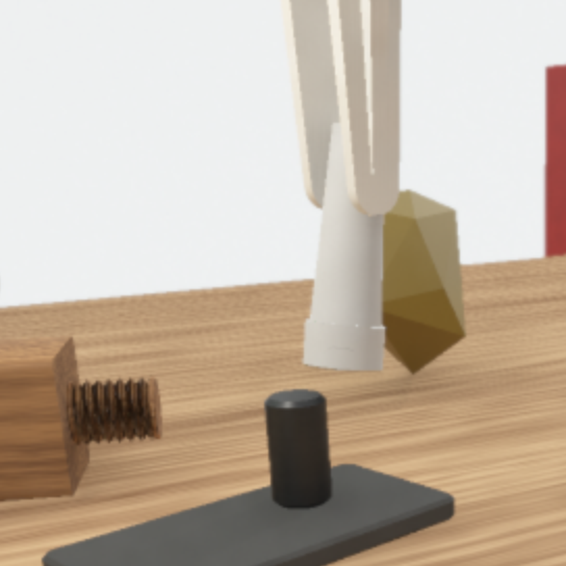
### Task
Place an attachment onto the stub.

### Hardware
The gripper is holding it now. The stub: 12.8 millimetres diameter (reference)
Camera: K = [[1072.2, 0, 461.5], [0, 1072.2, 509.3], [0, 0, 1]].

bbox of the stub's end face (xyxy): [268, 389, 320, 401]
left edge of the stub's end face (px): [268, 396]
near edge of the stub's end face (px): [294, 401]
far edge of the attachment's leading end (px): [341, 363]
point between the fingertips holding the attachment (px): [352, 211]
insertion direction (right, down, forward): [0.02, 0.94, 0.34]
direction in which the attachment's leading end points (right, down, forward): [-0.09, 0.97, 0.21]
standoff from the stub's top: 4 mm
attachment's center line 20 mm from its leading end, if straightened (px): [337, 271]
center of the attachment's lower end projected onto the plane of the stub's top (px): [343, 385]
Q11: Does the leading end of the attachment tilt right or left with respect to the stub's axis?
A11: left
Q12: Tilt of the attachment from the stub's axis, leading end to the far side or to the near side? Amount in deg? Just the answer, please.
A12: 7 degrees to the near side
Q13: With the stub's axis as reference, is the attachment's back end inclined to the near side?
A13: no
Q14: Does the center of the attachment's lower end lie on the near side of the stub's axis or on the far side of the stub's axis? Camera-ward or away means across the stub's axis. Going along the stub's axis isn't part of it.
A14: far side
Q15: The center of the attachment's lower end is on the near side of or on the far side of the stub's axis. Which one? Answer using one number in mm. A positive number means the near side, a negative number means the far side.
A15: -7
